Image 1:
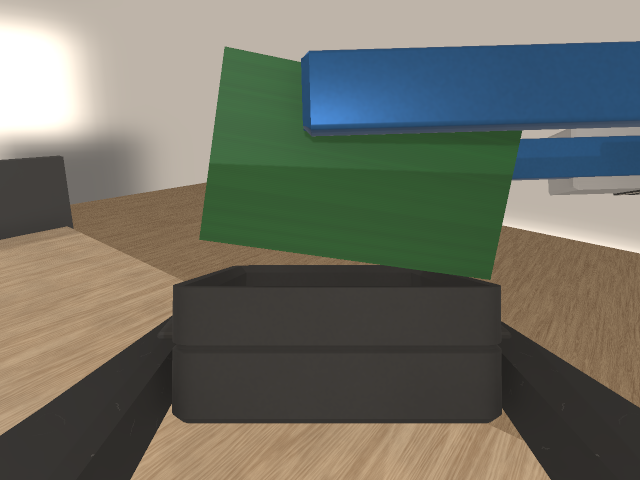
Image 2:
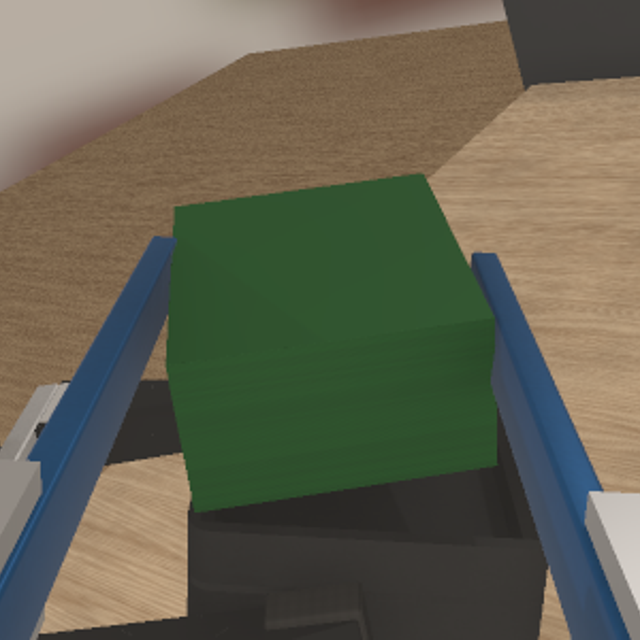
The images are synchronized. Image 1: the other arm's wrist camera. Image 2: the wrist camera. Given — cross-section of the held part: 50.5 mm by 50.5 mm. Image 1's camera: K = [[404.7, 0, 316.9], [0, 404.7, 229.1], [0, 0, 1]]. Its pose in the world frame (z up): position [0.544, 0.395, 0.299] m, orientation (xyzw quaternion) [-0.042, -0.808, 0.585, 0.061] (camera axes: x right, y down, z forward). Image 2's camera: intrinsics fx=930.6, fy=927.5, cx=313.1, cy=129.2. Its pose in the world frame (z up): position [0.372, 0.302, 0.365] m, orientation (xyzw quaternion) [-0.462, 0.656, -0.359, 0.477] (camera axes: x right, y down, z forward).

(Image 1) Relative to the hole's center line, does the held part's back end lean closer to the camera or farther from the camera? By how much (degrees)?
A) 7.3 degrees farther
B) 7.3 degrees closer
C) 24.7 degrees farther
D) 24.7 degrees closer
B
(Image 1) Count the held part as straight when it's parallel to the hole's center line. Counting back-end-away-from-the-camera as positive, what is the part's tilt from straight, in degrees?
-7.3 degrees
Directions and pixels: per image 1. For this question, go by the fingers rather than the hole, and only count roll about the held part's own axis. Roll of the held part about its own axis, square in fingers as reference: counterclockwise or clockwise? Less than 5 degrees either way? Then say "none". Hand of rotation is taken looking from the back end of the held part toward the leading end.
Counterclockwise
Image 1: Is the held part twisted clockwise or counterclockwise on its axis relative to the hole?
Counterclockwise
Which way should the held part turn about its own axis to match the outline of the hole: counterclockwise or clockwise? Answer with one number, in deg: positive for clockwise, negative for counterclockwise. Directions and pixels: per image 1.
7.8
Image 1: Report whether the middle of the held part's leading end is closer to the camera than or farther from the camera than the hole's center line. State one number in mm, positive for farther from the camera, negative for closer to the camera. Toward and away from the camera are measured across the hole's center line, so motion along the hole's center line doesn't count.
-7.4
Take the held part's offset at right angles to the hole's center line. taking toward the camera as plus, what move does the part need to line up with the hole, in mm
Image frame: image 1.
-7.4 mm
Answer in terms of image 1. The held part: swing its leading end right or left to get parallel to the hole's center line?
Right
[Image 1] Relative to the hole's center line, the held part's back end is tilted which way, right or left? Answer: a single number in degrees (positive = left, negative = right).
-9.5
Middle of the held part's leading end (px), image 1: [329, 238]
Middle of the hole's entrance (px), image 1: [331, 273]
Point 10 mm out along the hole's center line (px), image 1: [331, 232]
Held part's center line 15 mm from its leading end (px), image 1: [340, 173]
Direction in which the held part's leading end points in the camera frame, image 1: [-0.16, 0.98, 0.11]
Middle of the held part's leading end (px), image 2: [328, 389]
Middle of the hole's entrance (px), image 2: [365, 432]
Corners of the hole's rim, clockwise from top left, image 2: [244, 359], [480, 371], [525, 530], [213, 513]
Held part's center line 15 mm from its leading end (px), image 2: [321, 324]
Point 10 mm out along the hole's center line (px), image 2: [368, 386]
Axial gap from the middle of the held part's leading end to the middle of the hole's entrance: 8.5 mm
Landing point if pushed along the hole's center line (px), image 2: [326, 428]
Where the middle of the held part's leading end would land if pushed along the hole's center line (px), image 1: [329, 275]
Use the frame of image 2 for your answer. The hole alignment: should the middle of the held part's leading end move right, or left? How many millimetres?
7.4 mm right
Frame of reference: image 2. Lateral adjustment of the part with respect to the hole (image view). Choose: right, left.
Right
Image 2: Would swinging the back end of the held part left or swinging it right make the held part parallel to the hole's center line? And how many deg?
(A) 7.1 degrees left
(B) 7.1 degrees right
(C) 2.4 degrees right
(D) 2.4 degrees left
B
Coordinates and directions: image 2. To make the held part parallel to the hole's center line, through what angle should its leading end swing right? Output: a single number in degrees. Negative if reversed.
-7.1
